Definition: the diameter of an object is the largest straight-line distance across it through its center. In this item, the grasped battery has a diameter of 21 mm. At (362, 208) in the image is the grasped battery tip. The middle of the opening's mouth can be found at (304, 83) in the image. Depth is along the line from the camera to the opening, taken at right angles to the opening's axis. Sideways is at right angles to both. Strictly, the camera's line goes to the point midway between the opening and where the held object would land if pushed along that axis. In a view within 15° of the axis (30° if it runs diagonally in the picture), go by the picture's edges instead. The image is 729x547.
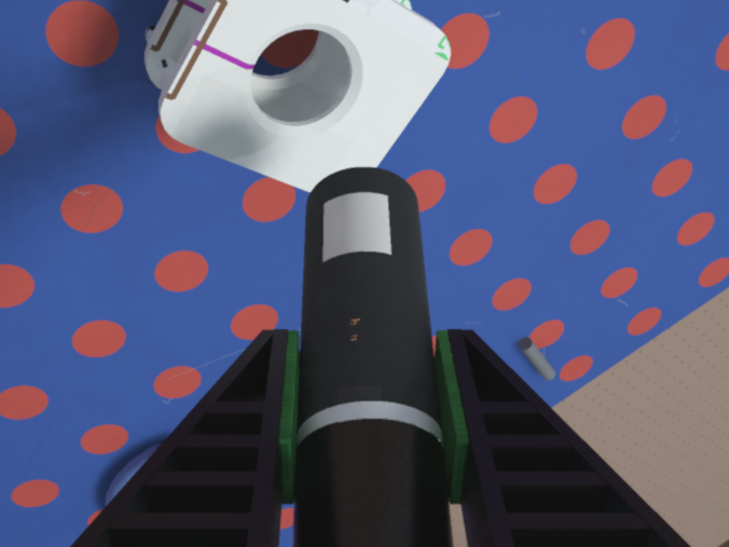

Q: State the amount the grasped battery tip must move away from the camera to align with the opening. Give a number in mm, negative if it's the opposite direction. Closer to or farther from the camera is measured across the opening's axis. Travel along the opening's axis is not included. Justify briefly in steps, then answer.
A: Tip at (362, 208), opening at (304, 83)
Gap along the axis ≈ 38.6 mm
Pushed straight in, it lands at (304, 107)
Its miss has a component of 21.0 px away from the camera
Scale that way ≈ 3.92 px/mm
Offset = 21.0 / 3.92 = 5.4 mm
Final answer: -5.4
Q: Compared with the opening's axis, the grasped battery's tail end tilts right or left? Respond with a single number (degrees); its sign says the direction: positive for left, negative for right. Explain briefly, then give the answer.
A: Tip at (362, 208)
50 mm back along its center line: (369, 449)
If it were straight, that would be at (479, 414)
The difference has a component of 113.1 px left
At about 7.04 px/mm, that's 113.1 / 7.04 = 16.1 mm
Its tail end leans asin(16.1 / 50) = 19° that way, so its tip points right
Final answer: 19
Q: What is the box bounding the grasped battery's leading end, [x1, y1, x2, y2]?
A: [306, 164, 418, 246]
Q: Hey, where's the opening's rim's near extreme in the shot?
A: (280, 41)
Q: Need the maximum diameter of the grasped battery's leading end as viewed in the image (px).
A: 112 px
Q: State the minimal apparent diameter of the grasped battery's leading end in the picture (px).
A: 81 px
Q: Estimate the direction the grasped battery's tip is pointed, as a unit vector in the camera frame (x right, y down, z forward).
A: [0.00, -0.74, 0.67]
